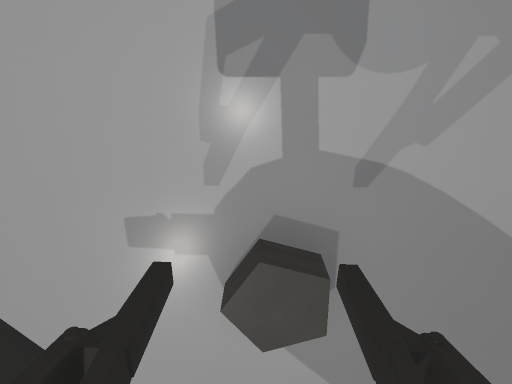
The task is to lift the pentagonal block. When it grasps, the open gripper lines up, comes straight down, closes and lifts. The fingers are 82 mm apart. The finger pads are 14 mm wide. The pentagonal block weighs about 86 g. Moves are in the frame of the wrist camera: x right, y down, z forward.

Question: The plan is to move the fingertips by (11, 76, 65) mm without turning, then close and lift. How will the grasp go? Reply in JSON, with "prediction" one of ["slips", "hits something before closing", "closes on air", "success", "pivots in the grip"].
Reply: {"prediction": "closes on air"}

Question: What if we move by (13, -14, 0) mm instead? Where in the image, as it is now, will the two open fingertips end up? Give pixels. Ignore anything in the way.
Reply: (198, 244) and (363, 246)

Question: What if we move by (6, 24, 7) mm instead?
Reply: (187, 315) and (344, 317)

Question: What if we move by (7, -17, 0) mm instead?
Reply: (187, 239) and (352, 241)

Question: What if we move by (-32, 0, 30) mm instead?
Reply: (133, 259) and (269, 260)

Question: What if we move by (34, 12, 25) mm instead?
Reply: (242, 281) and (383, 283)

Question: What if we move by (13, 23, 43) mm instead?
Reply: (212, 290) and (338, 291)
